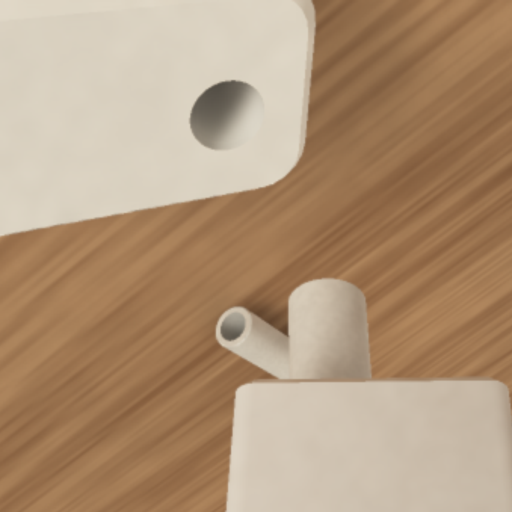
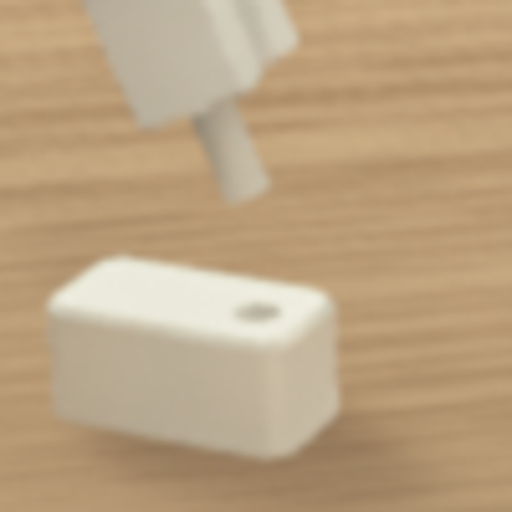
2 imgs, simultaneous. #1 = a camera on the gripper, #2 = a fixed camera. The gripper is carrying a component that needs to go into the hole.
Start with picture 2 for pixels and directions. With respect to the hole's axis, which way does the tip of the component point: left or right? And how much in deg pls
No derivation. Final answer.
21° right
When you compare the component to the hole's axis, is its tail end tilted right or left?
Left
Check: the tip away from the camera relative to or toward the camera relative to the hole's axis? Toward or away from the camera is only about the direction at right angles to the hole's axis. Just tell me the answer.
Toward
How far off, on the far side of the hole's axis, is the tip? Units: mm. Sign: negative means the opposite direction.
-5.5
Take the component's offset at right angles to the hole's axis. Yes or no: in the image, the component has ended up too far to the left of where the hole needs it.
Yes
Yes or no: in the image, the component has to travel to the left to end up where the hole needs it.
No
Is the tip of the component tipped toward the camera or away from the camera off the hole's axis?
Toward
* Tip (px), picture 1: (327, 304)
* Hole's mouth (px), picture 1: (227, 116)
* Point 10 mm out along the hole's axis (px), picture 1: (261, 176)
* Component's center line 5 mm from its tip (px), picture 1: (329, 344)
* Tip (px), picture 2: (247, 192)
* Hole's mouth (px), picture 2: (256, 312)
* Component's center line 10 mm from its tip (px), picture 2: (224, 139)
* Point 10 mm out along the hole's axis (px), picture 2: (254, 258)
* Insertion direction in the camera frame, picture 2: [0.04, 0.97, 0.25]
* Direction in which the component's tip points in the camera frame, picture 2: [0.39, 0.91, 0.13]
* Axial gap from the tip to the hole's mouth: 24.0 mm
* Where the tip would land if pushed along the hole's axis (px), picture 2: (252, 325)
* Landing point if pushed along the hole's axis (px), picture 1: (243, 154)
